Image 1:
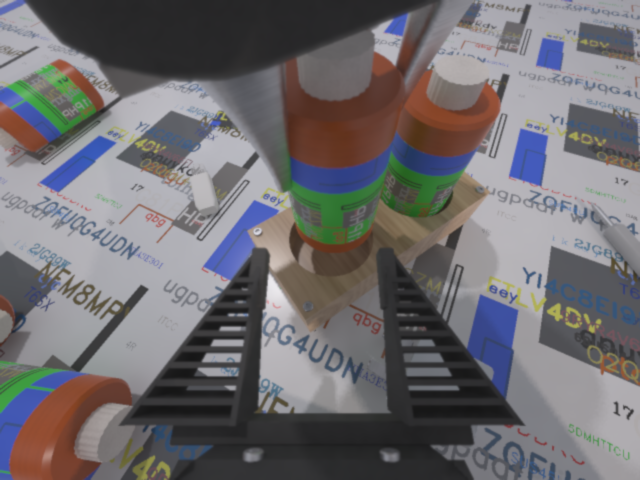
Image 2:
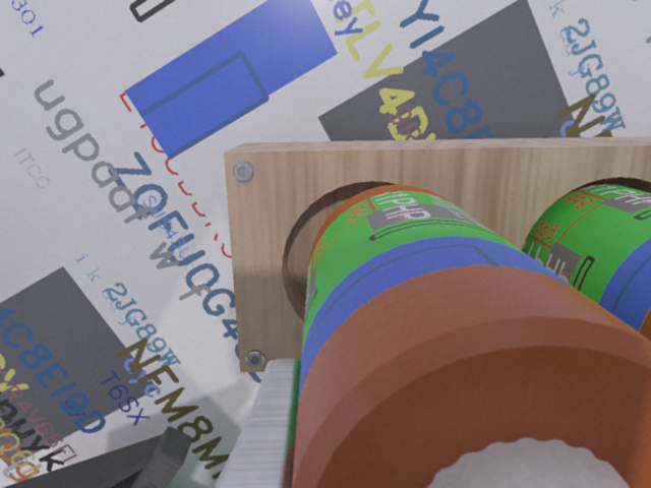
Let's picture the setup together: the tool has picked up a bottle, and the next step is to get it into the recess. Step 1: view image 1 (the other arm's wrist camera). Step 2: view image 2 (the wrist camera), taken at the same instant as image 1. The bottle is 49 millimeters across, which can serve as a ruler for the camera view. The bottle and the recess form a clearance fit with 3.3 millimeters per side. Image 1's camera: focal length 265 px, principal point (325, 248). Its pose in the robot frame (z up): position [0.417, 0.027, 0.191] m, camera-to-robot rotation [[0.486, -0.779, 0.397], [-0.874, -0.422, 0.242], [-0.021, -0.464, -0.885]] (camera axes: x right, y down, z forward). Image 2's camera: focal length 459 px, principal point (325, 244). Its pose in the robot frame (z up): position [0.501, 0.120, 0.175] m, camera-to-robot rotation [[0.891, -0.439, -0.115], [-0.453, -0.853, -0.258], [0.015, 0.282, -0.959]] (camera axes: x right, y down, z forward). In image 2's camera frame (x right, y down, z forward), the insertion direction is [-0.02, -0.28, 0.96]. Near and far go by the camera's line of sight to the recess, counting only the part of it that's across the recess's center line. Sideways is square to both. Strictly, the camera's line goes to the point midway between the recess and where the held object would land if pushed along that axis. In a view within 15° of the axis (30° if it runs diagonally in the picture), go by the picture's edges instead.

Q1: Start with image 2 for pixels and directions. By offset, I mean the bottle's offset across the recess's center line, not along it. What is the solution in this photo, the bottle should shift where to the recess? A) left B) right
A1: A
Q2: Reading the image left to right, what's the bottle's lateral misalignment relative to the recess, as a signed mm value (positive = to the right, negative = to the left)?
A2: +6.5 mm
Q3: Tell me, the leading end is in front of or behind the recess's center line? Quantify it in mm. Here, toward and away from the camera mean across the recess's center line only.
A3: in front, 1.8 mm
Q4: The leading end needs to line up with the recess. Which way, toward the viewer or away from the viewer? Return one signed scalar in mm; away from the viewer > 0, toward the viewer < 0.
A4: +1.8
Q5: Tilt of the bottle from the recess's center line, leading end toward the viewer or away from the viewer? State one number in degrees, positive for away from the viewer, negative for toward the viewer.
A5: 0
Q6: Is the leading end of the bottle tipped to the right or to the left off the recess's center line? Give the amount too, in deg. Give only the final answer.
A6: 0°
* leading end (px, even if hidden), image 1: (334, 220)
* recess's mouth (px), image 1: (331, 237)
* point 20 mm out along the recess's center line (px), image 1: (330, 220)
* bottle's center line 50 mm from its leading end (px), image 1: (334, 160)
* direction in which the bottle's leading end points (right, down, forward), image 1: [0.03, 0.47, 0.88]
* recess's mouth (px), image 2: (370, 269)
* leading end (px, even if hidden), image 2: (393, 267)
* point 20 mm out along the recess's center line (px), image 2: (378, 294)
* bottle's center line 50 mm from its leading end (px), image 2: (434, 355)
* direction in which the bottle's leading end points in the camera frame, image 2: [-0.01, -0.28, 0.96]
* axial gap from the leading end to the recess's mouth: 10.3 mm
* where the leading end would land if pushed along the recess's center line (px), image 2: (388, 256)
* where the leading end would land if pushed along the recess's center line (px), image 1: (334, 228)
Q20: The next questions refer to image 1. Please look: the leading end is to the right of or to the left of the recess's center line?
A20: right
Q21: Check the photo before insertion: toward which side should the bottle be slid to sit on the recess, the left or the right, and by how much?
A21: The left, 2.0 mm
